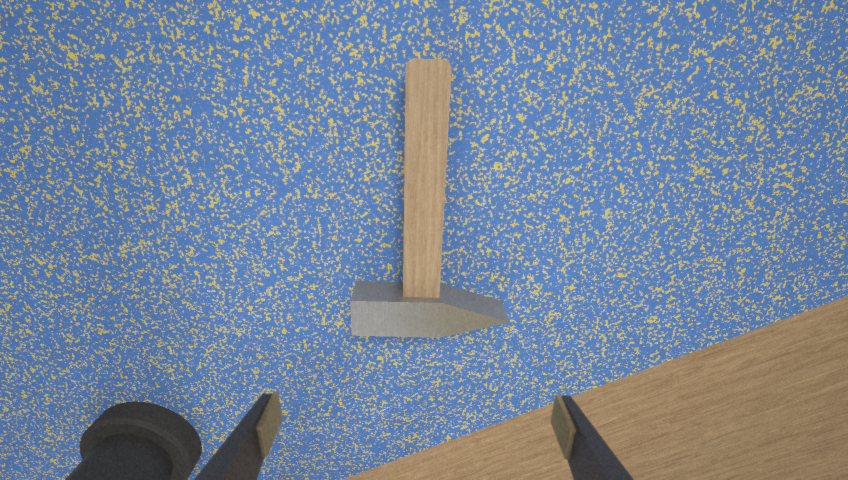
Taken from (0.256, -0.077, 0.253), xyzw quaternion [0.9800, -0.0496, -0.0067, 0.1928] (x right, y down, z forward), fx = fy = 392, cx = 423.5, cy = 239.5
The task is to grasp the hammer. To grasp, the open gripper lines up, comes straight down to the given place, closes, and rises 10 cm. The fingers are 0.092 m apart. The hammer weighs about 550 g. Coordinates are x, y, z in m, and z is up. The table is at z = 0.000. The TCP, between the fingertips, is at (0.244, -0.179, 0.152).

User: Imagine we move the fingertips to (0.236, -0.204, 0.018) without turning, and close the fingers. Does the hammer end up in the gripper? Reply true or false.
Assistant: true

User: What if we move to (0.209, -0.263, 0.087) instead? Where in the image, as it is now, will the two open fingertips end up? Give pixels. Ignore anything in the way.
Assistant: (292, 434) and (452, 436)

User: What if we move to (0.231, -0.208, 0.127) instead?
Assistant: (285, 415) and (501, 417)

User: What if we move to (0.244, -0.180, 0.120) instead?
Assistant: (306, 347) and (528, 349)

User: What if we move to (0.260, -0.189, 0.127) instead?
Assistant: (345, 374) and (572, 376)

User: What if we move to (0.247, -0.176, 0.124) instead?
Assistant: (308, 345) and (537, 348)

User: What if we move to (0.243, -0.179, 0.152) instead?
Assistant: (278, 404) and (550, 407)
